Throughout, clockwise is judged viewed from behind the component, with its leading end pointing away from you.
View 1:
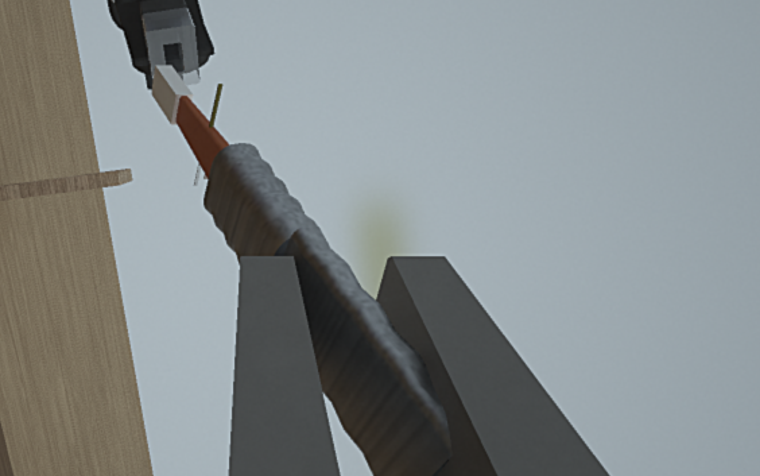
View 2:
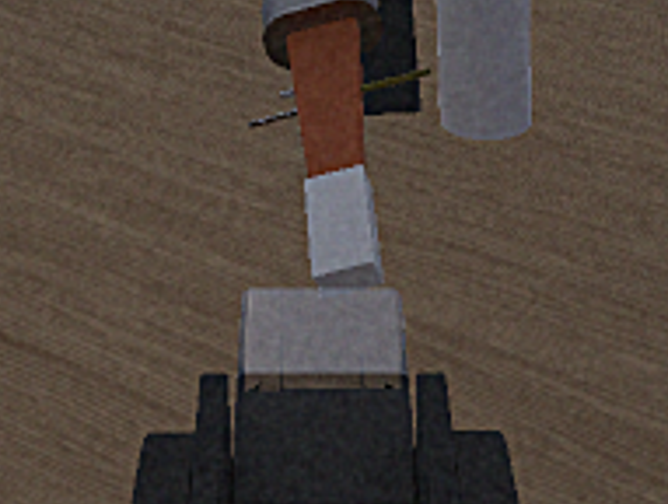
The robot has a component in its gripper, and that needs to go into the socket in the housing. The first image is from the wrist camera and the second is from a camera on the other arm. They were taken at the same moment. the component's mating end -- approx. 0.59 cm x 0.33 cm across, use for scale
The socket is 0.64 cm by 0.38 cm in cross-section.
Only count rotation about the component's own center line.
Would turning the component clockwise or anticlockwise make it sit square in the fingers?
Anticlockwise

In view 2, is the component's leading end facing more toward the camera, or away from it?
Toward

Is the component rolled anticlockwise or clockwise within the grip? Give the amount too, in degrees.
13° clockwise
